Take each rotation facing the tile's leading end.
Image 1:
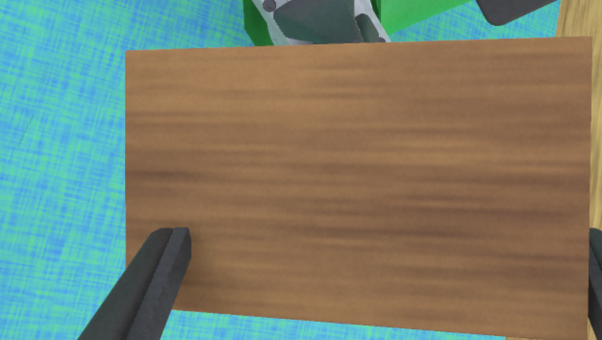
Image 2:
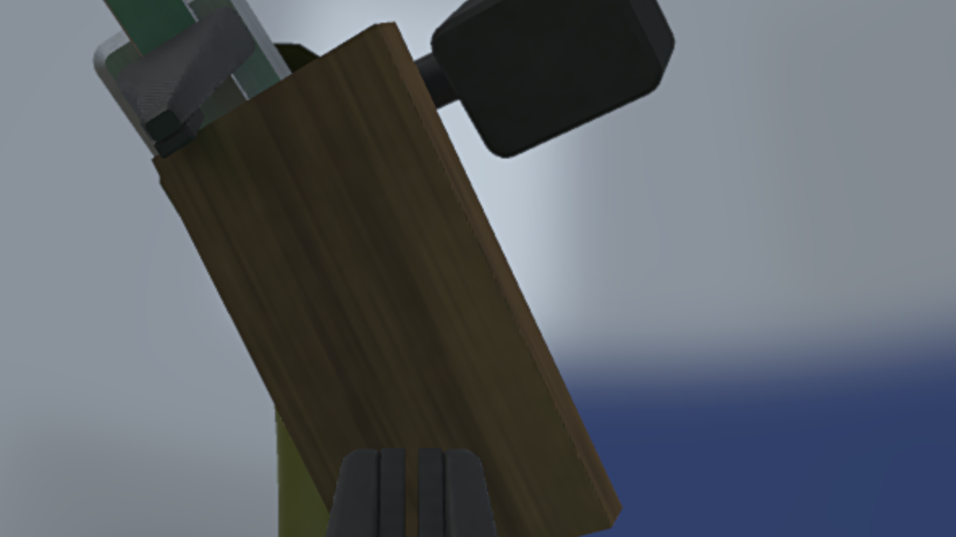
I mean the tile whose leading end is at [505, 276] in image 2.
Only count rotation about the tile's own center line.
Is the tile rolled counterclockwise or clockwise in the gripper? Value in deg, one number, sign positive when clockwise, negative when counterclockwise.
14
